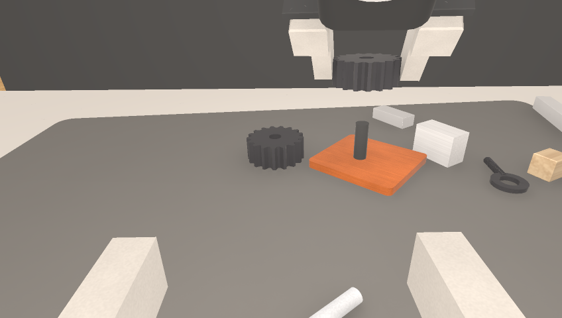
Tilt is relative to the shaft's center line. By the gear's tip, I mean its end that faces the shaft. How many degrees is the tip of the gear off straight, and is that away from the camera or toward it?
3°, toward the camera

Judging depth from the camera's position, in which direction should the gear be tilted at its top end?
Toward the camera's position
